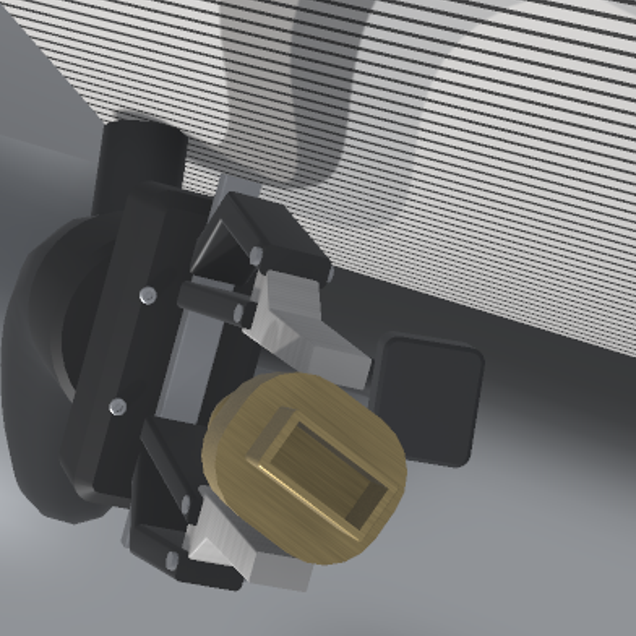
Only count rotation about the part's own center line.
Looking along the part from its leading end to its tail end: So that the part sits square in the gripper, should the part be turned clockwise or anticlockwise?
Anticlockwise

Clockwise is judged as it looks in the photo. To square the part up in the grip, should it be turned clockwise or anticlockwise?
Anticlockwise

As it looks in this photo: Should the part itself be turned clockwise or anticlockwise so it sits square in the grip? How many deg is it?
Anticlockwise, 23°

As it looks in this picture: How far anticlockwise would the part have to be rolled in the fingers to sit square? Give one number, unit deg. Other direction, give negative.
+23

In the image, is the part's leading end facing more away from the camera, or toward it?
Toward
